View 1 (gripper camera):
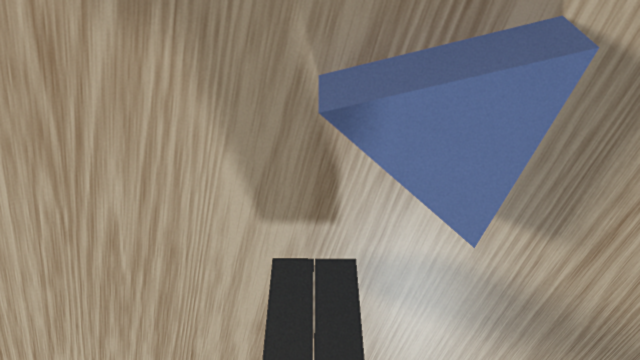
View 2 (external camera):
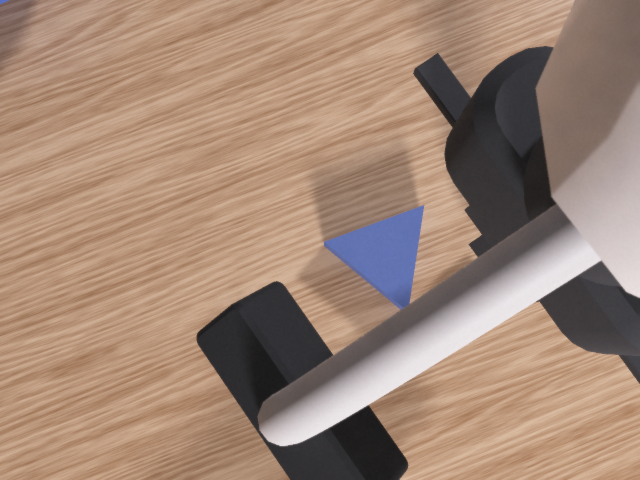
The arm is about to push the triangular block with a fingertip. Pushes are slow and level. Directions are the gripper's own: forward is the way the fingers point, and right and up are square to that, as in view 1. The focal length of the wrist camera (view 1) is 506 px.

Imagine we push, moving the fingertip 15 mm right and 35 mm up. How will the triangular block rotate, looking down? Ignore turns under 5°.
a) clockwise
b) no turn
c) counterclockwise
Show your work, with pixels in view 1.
The push goes from [314, 273] to [398, 139].
In view 1, it goes mostly up.
The center of mass is at [452, 125]. Projected to the push's height, it's at [455, 132].
The push's line passes left of the center of mass.
Pushing up, left of the center of mass, turns it clockwise.
Answer: a
